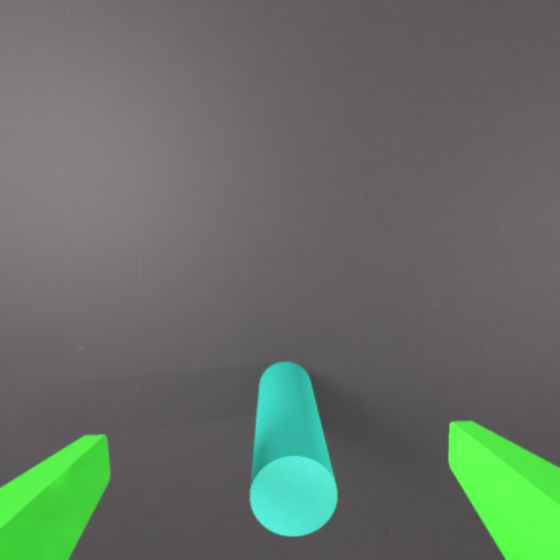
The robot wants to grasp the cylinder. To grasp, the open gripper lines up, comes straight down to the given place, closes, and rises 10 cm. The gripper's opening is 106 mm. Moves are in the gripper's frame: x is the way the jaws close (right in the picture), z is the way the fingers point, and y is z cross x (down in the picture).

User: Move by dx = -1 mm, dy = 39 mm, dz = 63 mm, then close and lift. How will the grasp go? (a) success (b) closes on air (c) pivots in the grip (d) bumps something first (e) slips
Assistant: a

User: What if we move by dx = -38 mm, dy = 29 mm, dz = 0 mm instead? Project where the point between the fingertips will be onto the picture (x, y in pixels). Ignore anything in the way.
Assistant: [164, 539]

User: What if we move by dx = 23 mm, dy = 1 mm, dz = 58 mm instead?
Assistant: [327, 378]
